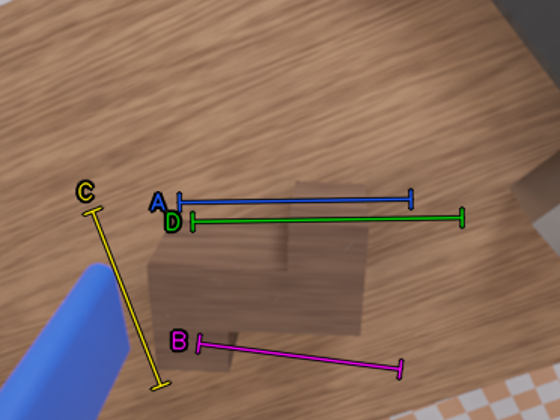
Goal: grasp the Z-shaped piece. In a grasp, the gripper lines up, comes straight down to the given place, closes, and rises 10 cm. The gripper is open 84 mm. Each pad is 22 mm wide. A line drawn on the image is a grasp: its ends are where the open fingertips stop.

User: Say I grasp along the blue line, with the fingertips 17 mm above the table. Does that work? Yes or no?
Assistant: Yes
